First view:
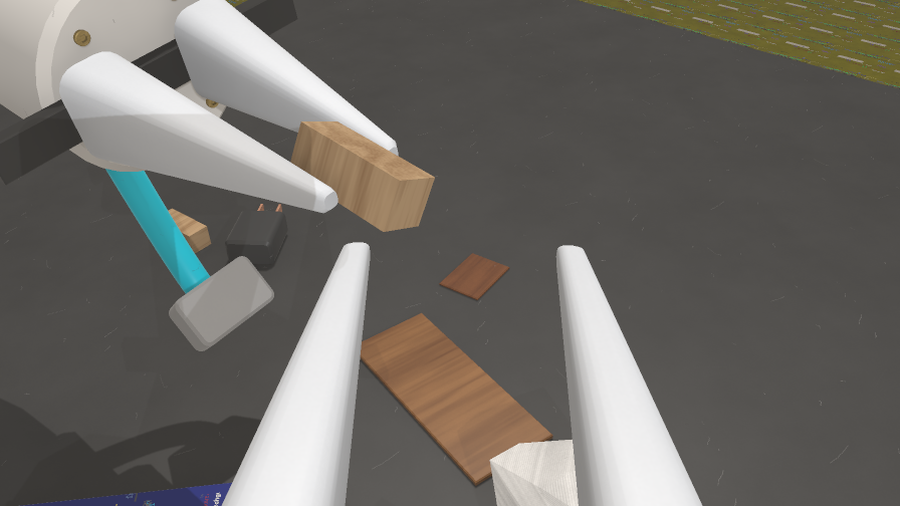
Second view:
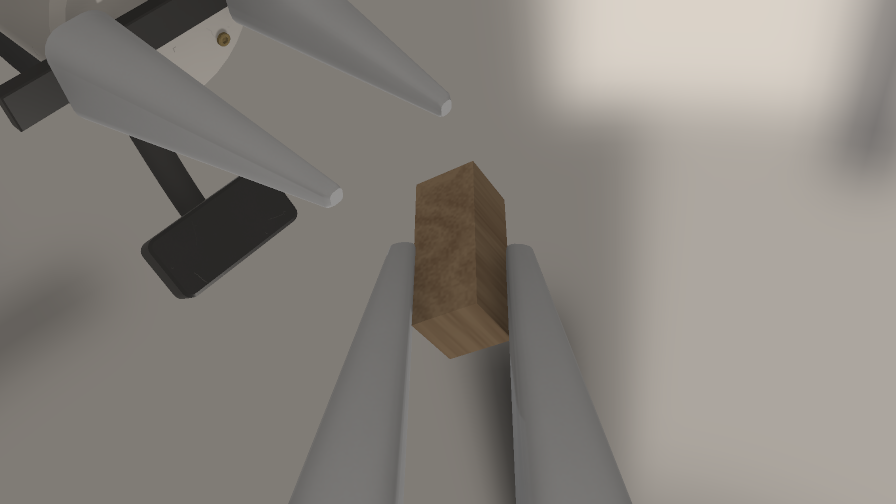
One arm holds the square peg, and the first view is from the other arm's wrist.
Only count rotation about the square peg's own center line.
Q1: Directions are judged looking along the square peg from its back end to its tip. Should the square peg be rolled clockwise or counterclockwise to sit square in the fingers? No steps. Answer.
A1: Clockwise
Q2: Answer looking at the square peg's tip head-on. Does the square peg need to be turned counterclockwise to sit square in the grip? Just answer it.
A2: Yes
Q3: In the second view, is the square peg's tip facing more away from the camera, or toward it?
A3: Away
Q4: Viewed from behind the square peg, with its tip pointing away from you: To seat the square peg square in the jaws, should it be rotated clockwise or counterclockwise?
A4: Clockwise
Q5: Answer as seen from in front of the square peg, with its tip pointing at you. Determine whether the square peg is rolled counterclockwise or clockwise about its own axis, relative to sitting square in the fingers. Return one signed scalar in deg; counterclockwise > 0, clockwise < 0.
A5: -31
